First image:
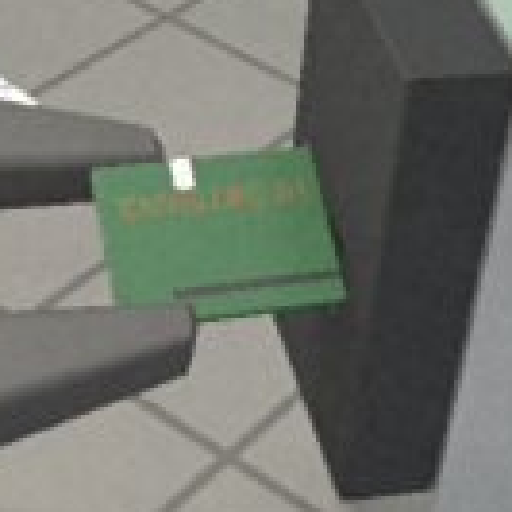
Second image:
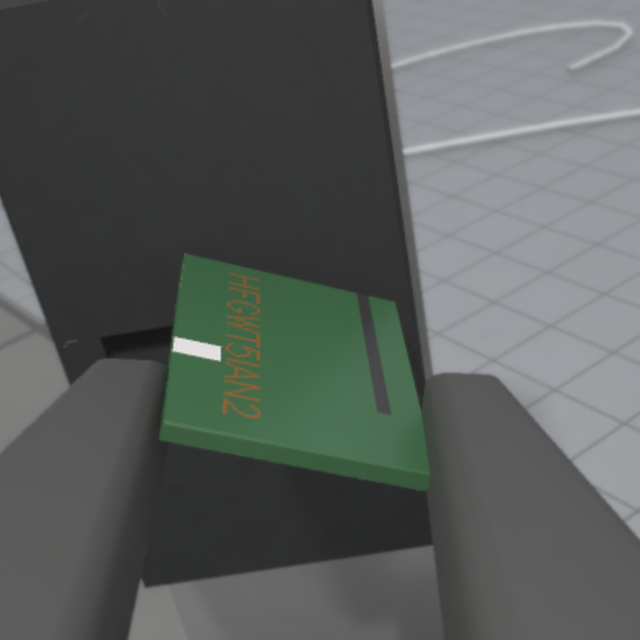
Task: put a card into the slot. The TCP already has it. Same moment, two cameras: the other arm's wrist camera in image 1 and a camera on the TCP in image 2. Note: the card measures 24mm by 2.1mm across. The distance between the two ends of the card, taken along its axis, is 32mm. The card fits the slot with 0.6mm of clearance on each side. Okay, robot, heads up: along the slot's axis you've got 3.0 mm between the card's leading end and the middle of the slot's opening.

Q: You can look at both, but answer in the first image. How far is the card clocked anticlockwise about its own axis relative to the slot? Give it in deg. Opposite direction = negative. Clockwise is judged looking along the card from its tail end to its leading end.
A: -26
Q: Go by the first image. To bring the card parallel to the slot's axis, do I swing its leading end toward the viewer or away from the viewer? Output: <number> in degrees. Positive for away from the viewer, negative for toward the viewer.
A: -1
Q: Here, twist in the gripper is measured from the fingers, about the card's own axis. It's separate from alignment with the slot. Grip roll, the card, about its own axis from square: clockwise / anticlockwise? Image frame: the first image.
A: clockwise
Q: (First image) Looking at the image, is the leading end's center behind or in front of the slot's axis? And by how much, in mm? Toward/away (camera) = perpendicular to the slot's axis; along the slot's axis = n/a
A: 12.0 mm in front
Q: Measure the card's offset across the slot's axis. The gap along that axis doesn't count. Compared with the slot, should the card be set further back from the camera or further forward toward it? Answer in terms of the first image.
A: Further back
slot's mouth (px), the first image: (322, 206)
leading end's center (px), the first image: (326, 223)
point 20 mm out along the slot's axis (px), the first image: (192, 218)
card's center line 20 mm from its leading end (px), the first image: (190, 239)
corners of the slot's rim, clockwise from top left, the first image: (302, 147), (346, 252), (344, 269), (300, 164)
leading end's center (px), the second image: (289, 285)
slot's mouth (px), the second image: (208, 332)
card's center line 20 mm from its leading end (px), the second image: (295, 382)
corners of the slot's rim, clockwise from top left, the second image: (99, 337), (311, 302), (316, 326), (107, 360)
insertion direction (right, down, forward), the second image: [-0.04, -0.55, 0.83]
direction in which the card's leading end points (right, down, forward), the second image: [-0.07, -0.55, 0.83]
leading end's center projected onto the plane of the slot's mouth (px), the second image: (289, 273)
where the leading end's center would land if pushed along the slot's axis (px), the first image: (346, 221)
